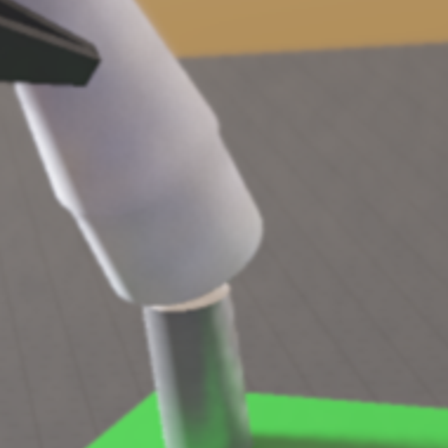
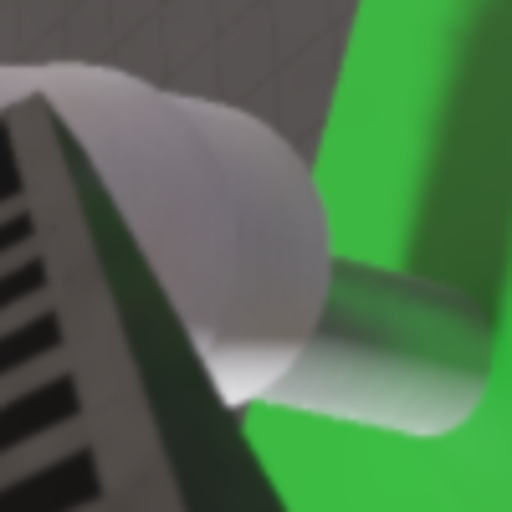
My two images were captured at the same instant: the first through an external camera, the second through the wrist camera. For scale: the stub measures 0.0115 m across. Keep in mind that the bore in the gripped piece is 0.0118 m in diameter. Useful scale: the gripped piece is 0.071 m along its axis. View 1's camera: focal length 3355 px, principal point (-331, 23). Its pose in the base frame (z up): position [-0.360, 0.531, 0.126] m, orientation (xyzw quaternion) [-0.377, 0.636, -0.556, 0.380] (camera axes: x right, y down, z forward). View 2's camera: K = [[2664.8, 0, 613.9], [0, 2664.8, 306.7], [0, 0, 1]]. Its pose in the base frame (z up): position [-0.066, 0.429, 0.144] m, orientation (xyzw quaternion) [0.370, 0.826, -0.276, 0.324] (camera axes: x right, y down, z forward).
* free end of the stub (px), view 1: (185, 294)
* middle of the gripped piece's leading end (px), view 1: (187, 251)
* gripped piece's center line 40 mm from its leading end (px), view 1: (64, 20)
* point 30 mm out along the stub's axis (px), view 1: (152, 79)
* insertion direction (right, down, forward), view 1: [0.18, 0.95, 0.25]
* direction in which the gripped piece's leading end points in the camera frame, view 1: [0.46, 0.75, 0.47]
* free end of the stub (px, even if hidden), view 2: (228, 307)
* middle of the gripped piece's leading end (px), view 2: (188, 257)
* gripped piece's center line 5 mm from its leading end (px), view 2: (155, 254)
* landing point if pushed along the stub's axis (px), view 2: (262, 277)
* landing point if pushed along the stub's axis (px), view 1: (195, 302)
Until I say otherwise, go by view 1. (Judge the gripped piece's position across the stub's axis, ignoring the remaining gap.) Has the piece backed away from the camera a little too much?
No
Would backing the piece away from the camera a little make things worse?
No
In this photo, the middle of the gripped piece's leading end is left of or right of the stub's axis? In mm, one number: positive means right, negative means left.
1
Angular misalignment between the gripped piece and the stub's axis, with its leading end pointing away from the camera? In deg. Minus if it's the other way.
18
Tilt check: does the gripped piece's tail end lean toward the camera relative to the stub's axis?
yes
